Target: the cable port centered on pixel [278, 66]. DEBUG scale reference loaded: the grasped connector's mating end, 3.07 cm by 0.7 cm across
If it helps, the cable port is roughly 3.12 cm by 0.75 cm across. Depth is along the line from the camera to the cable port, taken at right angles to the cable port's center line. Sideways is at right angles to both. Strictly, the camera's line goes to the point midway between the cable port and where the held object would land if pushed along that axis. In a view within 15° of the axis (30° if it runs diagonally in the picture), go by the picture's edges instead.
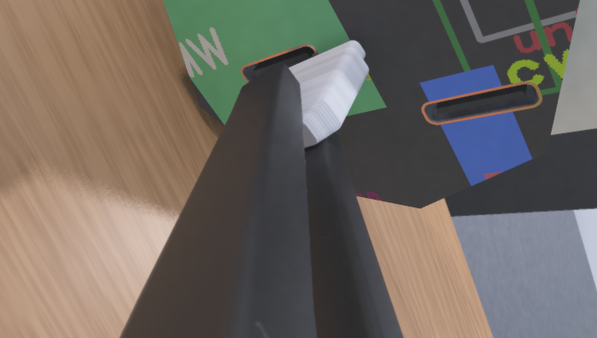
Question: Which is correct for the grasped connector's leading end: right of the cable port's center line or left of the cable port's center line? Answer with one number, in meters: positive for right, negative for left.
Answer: 0.011

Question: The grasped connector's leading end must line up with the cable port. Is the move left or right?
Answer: Left

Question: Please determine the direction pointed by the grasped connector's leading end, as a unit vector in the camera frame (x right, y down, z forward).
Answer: [0.43, -0.64, 0.63]

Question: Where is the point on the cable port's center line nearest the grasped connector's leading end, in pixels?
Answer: (275, 70)

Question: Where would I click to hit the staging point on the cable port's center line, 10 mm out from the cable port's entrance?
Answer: (266, 83)

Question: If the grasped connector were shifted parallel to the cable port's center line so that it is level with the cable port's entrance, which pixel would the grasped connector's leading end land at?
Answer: (324, 59)

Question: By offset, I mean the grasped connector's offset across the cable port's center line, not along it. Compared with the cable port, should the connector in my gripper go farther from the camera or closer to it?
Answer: It should go farther from the camera.

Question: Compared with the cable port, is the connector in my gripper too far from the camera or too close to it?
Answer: It's too close to the camera.

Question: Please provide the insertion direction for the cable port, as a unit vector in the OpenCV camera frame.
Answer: [0.43, -0.64, 0.63]

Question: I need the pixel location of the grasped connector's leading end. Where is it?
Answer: (321, 64)

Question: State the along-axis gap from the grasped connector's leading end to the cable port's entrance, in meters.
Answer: 0.003 m

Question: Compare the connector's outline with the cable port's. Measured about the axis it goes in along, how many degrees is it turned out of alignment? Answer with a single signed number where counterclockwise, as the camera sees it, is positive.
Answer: +5.0 degrees
